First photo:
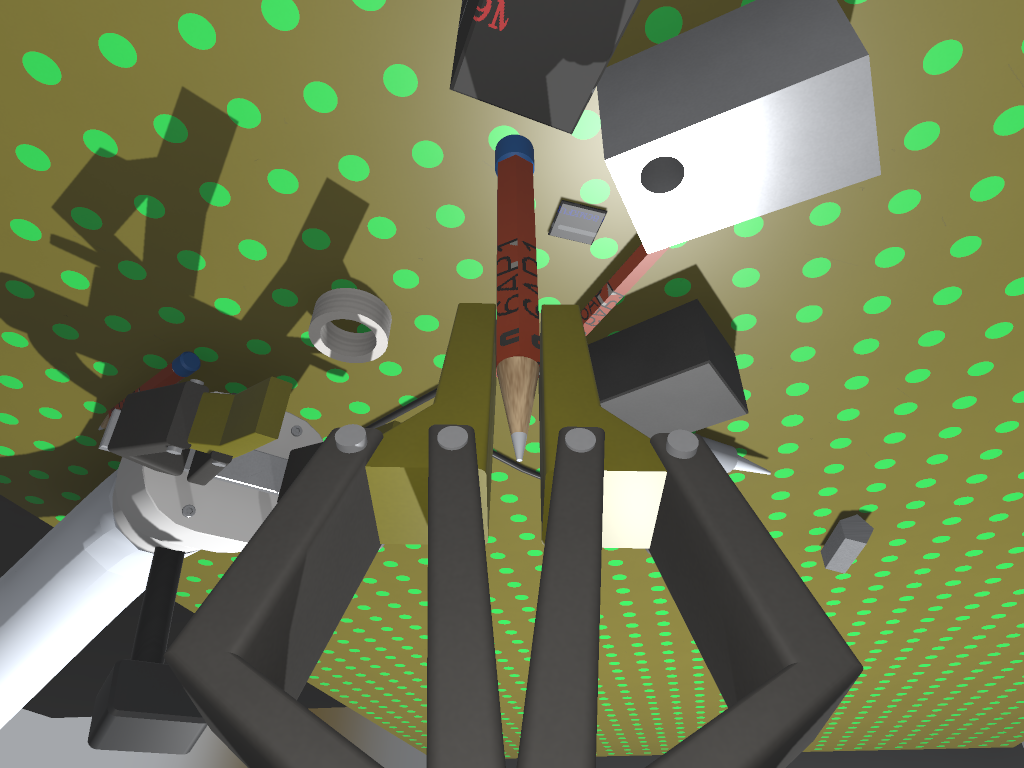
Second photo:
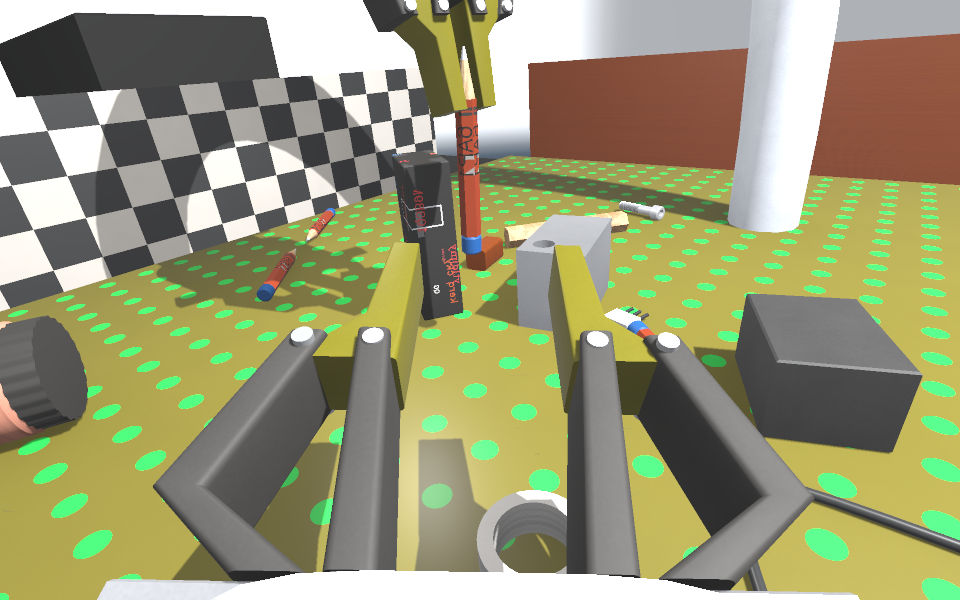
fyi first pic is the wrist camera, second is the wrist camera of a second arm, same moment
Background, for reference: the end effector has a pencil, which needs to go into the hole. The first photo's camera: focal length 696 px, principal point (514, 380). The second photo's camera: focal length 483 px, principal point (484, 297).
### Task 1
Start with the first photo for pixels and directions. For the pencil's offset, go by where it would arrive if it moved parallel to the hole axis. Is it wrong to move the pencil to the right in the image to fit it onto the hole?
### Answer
No
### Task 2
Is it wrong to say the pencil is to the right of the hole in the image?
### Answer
Yes
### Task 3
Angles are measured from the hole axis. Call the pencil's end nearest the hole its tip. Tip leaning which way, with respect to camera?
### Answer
Toward the camera.
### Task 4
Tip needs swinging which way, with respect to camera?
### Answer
Away from the camera.
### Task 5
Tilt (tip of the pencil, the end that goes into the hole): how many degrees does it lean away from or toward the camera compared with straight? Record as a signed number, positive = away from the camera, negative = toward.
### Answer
-2°
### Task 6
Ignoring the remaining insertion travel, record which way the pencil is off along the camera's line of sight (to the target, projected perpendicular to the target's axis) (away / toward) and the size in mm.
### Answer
Toward, 16.9 mm
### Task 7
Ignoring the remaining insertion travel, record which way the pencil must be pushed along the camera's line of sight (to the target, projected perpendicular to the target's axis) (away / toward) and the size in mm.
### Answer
Away, 16.9 mm
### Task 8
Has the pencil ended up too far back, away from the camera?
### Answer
No
